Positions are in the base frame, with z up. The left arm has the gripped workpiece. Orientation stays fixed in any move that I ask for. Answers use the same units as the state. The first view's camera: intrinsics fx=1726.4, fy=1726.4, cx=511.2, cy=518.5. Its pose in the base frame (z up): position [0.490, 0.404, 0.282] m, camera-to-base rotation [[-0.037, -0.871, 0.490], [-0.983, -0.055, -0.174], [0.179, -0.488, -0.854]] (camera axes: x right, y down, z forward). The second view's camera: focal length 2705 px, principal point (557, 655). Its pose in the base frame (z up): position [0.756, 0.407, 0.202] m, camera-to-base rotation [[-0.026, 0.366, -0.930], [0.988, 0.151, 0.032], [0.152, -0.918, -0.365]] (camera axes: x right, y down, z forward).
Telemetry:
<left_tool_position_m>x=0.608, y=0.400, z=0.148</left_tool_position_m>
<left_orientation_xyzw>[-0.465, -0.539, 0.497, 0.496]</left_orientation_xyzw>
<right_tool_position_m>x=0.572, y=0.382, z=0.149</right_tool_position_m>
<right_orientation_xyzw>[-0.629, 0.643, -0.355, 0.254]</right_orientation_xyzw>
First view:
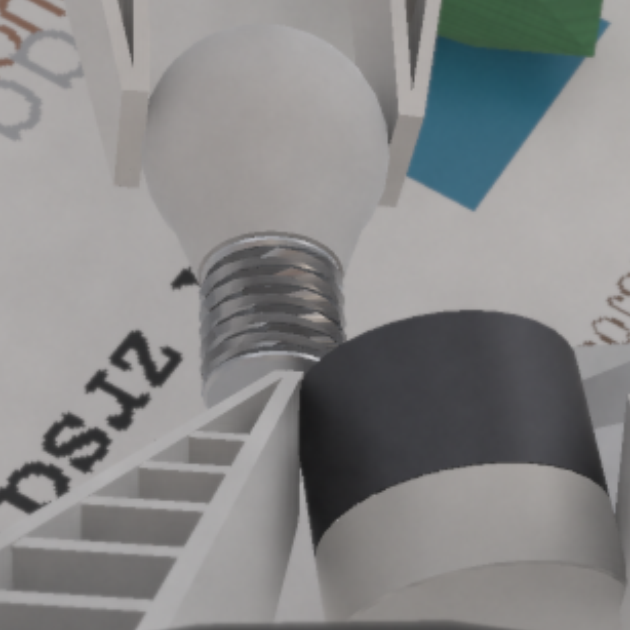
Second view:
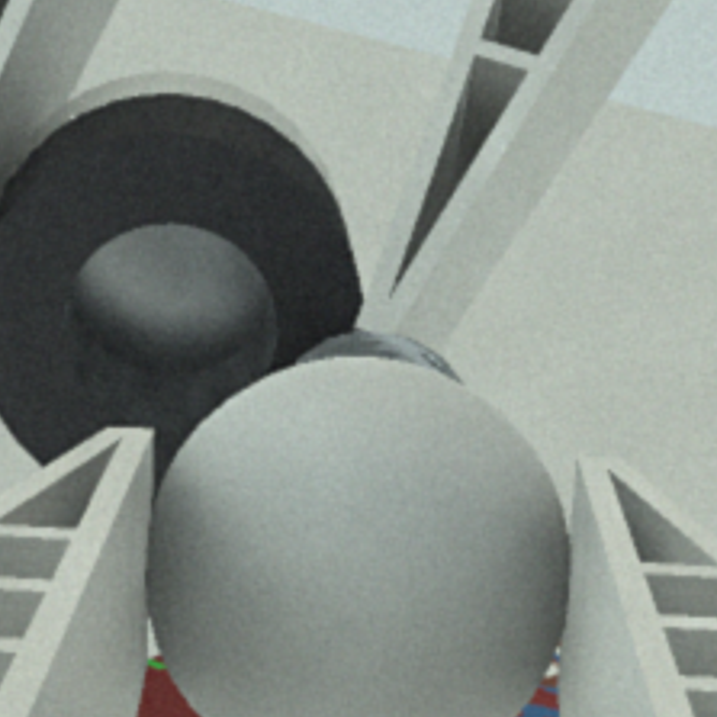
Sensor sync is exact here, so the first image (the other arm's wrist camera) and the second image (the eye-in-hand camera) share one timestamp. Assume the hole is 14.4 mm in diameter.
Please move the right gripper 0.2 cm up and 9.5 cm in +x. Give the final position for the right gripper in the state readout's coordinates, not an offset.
x=0.667, y=0.382, z=0.151
